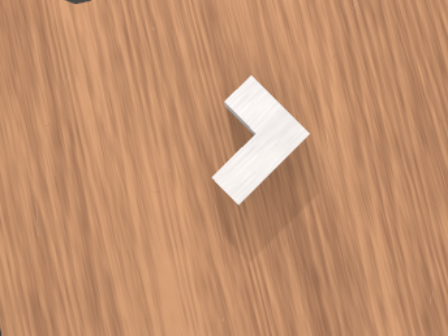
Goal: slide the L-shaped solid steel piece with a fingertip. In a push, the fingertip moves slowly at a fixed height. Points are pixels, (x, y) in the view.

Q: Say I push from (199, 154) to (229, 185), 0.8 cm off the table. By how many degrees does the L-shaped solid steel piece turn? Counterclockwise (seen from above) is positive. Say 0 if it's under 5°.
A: 21
